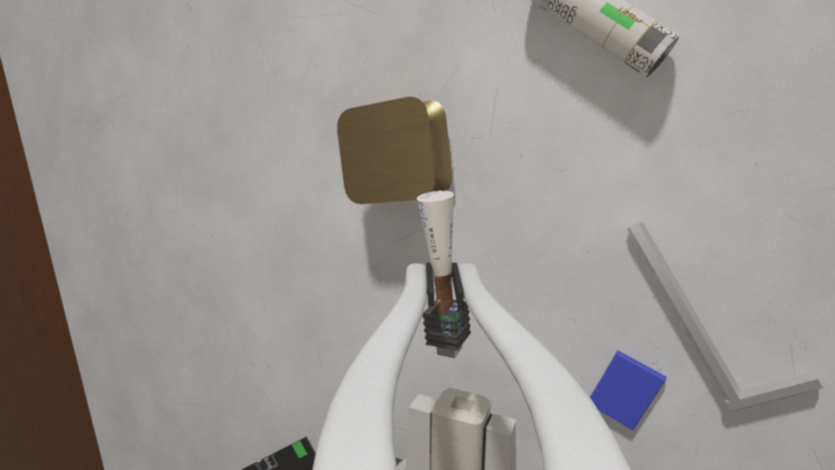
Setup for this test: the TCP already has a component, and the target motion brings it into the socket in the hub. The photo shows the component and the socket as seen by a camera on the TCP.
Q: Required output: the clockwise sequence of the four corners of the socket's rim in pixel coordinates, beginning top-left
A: [456, 395], [475, 400], [469, 412], [449, 406]
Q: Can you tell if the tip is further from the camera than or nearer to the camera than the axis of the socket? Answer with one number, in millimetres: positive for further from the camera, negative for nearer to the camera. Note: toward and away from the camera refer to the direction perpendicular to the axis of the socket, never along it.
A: 1.7
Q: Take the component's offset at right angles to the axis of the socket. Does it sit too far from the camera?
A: Yes.
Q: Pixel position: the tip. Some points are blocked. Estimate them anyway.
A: [449, 351]
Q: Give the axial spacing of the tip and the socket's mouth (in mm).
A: 21.3 mm
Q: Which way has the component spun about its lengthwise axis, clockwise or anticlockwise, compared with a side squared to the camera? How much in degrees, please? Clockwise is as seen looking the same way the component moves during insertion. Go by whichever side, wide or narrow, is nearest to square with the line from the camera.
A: Clockwise, 27°
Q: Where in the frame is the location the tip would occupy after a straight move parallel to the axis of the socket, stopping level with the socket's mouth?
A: [448, 400]
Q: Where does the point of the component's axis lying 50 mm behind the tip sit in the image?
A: [438, 228]
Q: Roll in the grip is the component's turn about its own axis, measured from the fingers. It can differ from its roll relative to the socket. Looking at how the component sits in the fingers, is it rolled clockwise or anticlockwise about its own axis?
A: Clockwise
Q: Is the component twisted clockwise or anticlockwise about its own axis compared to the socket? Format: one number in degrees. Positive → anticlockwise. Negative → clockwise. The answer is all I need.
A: -4
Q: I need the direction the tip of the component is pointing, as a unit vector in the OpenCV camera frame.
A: [0.10, 0.94, 0.32]
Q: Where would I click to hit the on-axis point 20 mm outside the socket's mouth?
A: [464, 357]
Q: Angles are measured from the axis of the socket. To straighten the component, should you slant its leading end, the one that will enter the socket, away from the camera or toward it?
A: toward
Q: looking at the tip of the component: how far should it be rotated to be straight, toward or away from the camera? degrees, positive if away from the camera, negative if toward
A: -3°
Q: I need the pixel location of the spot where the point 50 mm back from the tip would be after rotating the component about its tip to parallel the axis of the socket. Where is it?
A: [452, 225]
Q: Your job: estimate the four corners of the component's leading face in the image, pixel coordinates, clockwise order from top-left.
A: [445, 345], [462, 348], [454, 358], [437, 355]
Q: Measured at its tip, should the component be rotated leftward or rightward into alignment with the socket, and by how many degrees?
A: Leftward, 6°
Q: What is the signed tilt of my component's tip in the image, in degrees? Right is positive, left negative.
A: 6°
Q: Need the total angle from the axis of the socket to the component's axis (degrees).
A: 7°
